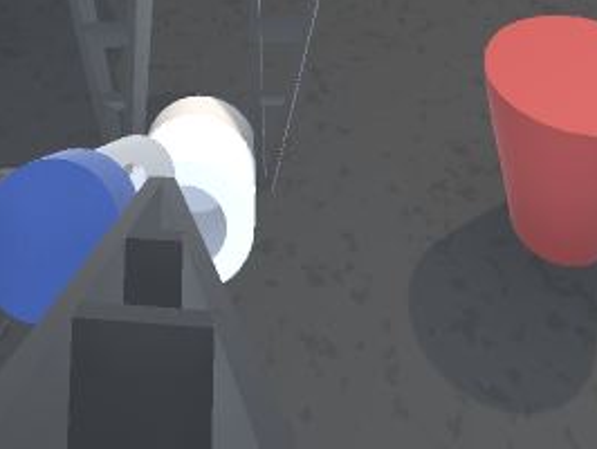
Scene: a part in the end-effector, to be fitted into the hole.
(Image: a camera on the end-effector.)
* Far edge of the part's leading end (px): (124, 211)
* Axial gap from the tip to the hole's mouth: 9.7 mm
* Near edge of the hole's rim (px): (196, 187)
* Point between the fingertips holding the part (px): (87, 213)

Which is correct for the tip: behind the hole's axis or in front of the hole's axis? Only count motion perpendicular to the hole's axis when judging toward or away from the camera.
In front

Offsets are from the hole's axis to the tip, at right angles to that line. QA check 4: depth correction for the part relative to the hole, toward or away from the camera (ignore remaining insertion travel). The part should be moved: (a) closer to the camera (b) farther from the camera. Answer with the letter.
b
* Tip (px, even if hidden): (137, 175)
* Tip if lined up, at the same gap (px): (178, 253)
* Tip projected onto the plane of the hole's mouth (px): (146, 154)

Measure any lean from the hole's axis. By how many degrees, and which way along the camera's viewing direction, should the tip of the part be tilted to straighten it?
17.5° toward the camera

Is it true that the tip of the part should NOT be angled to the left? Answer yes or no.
no

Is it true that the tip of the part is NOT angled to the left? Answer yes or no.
yes
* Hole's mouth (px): (184, 226)
